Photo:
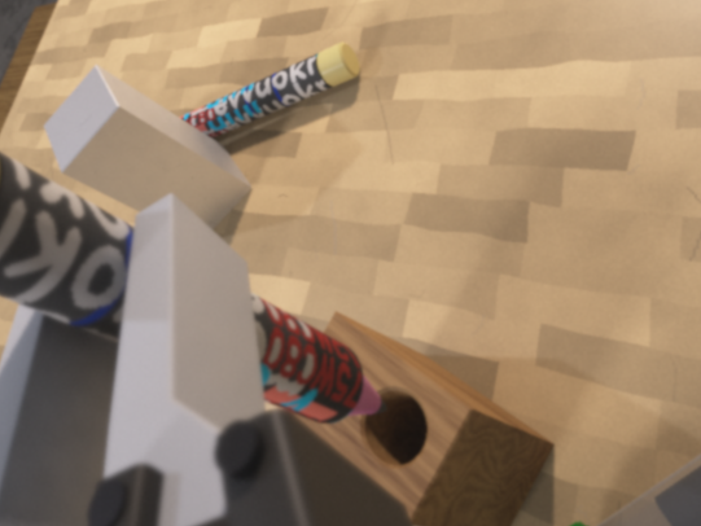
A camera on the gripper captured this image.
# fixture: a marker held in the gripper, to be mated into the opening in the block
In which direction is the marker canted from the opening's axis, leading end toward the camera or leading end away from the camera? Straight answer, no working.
Away

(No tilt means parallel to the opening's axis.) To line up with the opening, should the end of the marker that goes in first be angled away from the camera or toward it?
toward

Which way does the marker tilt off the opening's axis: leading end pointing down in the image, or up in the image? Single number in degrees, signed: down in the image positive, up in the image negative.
3

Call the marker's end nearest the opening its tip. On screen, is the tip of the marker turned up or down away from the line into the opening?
down

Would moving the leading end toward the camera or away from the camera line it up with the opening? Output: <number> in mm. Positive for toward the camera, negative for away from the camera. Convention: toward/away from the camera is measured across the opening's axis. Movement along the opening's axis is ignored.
-7.3

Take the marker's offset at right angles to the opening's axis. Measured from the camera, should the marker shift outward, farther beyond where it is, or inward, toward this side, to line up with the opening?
Outward

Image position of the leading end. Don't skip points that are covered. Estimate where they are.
[383, 408]

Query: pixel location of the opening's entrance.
[393, 426]

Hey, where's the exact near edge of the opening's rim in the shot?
[424, 437]

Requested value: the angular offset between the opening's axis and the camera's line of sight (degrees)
29°

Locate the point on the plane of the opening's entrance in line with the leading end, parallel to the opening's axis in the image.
[422, 422]

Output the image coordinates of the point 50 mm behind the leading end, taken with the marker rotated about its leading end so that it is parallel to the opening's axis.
[251, 359]
